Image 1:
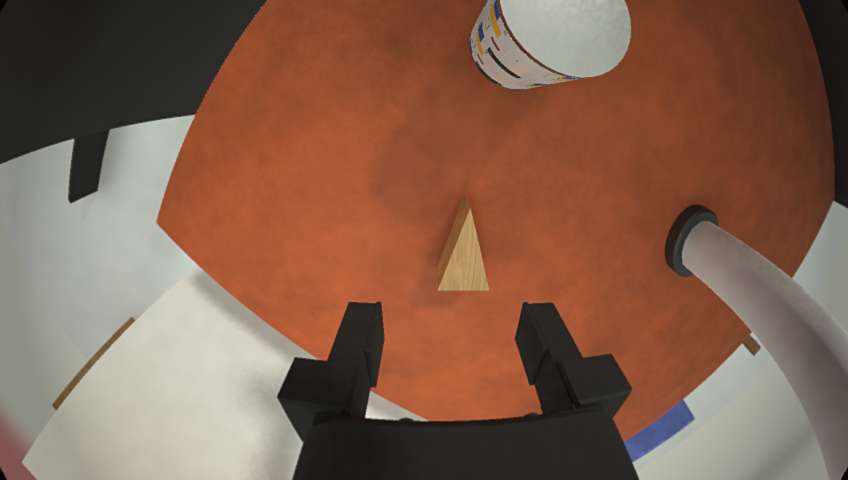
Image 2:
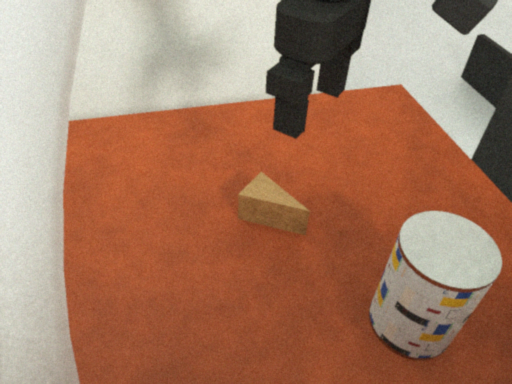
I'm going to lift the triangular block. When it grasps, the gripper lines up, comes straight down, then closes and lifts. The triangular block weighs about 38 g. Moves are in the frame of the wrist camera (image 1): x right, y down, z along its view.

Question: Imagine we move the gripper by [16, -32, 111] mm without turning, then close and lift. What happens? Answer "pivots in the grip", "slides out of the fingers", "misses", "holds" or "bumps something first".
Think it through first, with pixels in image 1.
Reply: Open fingertips: [420, 247] and [497, 247]
Their height above the table: 26 mm
Way in: clear.
The fingers overlap it by 12 mm from their tips.
Width at the pads: 29 mm
Once gripped, the pads press on it about 15° from head-on.
Weight: about 38 g
Center of mass: [463, 254], 10 mm horizontally from the middle of where it's gripped
The pads can hold that.
Answer: holds
